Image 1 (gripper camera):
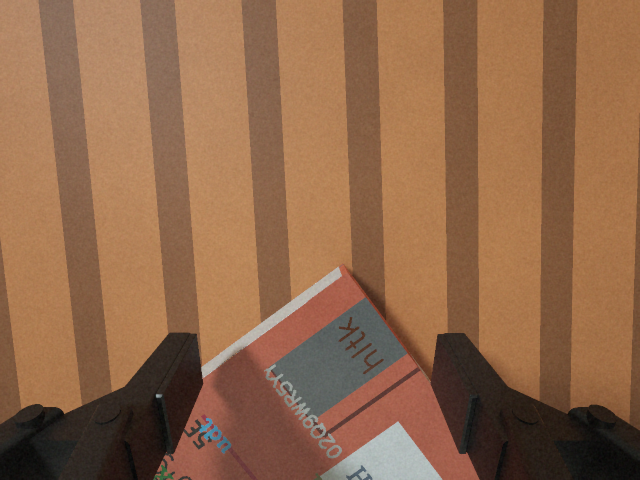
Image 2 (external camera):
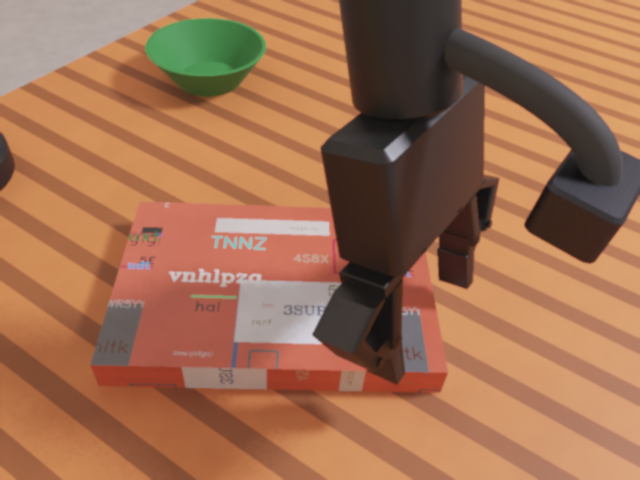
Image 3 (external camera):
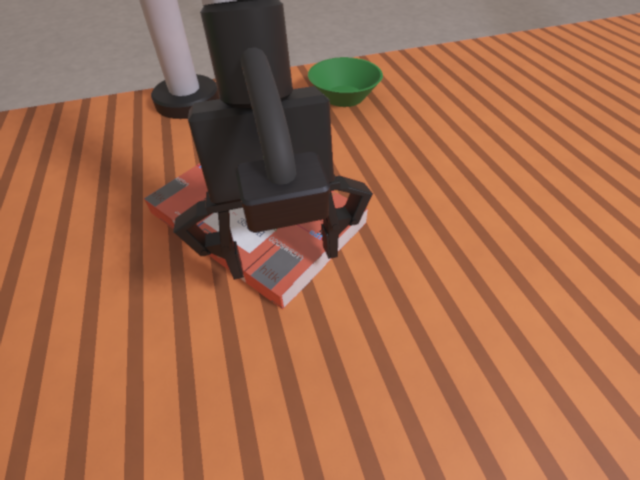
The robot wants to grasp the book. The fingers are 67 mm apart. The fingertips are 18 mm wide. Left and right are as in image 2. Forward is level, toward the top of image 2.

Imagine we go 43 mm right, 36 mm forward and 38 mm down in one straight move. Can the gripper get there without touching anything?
No.
